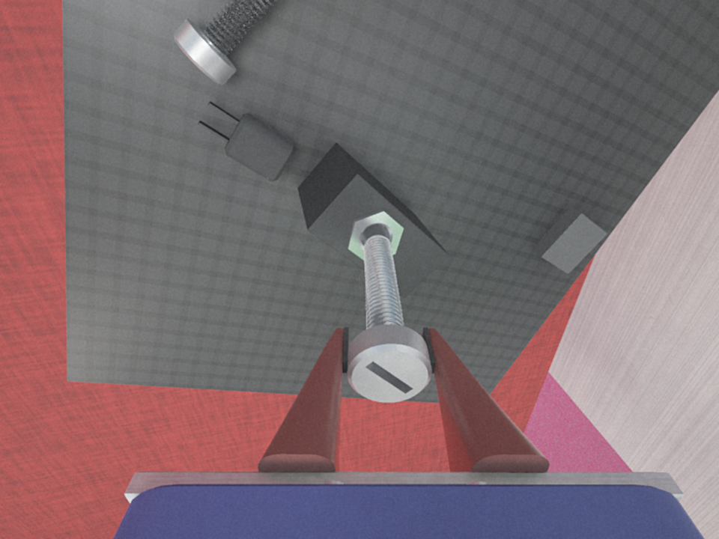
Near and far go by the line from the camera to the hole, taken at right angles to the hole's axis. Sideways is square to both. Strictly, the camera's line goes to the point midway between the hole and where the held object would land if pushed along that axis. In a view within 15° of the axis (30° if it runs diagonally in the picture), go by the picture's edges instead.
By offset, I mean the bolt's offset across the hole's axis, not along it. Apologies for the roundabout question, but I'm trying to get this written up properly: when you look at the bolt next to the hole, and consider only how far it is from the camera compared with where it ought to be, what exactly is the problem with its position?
It's too far from the camera
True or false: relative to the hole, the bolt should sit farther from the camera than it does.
False
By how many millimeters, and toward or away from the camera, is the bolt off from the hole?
2.6 mm away from the camera.
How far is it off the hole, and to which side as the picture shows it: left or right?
1.4 mm to the left
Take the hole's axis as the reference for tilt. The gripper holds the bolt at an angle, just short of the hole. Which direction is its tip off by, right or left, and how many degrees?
Right, 11 degrees
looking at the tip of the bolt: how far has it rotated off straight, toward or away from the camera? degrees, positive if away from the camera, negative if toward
+6°
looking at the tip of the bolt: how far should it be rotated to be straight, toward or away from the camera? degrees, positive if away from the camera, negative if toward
-6°
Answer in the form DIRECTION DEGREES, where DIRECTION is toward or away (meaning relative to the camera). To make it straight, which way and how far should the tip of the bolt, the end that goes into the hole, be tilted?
toward 6
